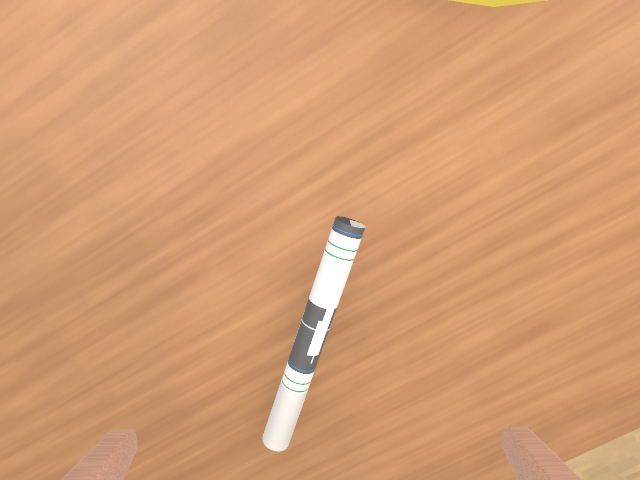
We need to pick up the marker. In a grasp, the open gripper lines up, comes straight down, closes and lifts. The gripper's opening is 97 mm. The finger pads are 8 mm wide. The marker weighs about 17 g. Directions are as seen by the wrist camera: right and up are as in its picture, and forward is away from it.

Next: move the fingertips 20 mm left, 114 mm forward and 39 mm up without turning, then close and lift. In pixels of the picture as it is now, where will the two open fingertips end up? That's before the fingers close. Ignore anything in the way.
(190, 266) and (374, 265)

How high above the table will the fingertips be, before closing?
6 mm

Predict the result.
It's held firmly, and lifts cleanly.

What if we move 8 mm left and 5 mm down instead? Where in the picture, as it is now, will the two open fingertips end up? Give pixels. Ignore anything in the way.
(106, 457) and (472, 455)

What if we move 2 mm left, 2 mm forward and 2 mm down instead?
(132, 440) and (491, 438)

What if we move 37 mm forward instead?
(181, 390) and (457, 388)
